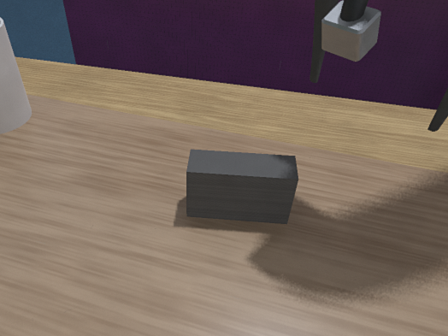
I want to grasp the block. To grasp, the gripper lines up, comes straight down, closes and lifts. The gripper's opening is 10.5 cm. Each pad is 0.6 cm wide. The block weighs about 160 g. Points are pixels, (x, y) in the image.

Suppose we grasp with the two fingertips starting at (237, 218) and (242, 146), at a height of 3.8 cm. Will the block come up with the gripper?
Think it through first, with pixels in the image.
Way in: clear.
The fingers overlap it by 1.6 cm from their tips.
Width at the pads: 3.3 cm
Once gripped, the pads press on it head-on.
Weight: about 160 g
Center of mass: (239, 187), 0.2 cm horizontally from the middle of where it's gripped
The pads can hold that.
Answer: Yes
